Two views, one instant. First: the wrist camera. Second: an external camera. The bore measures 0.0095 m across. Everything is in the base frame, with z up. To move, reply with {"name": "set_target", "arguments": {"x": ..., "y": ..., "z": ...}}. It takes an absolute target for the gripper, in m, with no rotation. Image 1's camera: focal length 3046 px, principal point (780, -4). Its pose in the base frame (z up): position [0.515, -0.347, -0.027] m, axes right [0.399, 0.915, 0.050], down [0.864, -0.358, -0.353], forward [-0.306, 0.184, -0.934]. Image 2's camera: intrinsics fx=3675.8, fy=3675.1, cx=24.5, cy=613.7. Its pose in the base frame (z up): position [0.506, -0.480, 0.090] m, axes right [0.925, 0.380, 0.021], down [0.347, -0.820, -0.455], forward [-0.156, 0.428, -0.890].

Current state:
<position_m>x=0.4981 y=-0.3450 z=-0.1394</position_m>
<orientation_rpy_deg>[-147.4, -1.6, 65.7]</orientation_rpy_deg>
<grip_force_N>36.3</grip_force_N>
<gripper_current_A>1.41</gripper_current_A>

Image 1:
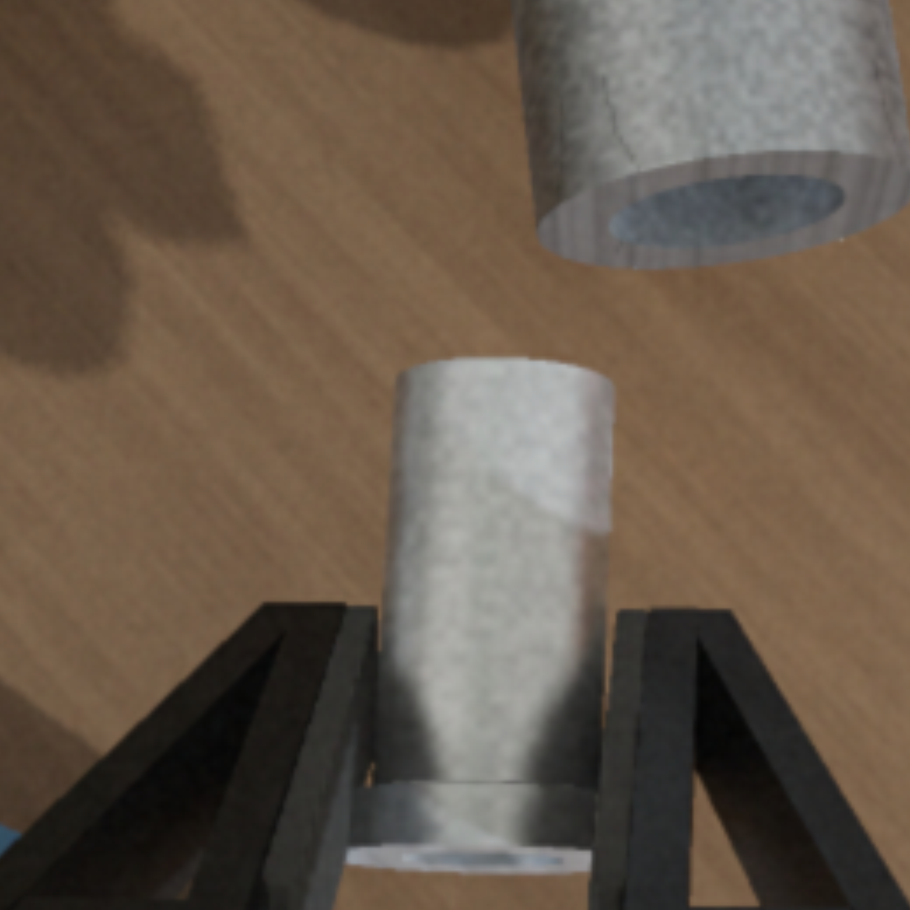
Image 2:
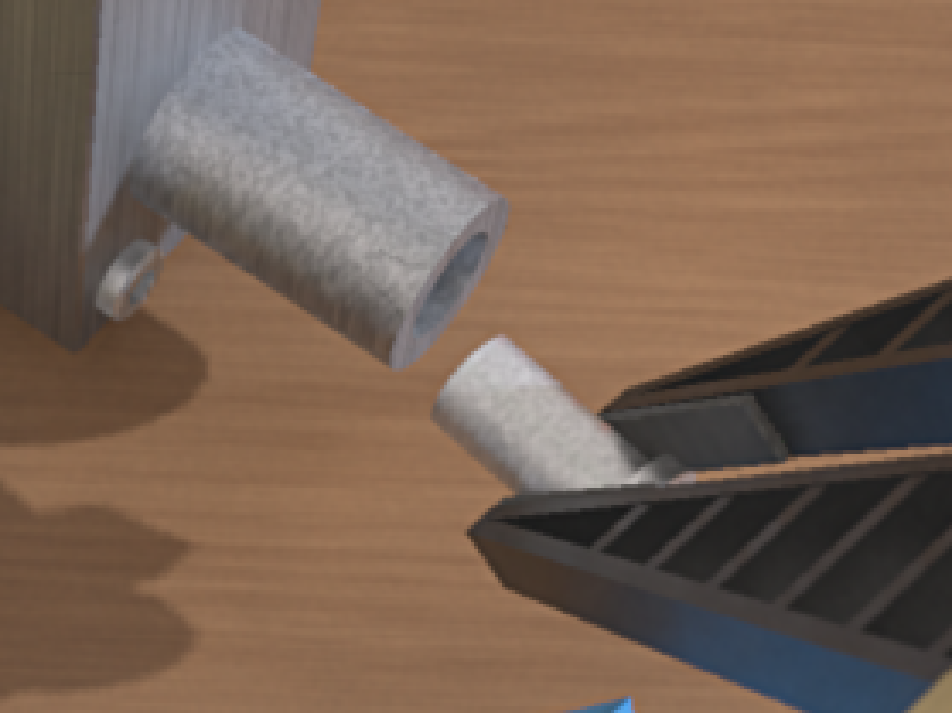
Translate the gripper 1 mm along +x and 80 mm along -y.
{"name": "set_target", "arguments": {"x": 0.4991, "y": -0.4250, "z": -0.1394}}
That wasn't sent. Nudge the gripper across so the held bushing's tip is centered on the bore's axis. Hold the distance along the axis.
{"name": "set_target", "arguments": {"x": 0.5007, "y": -0.3360, "z": -0.1456}}
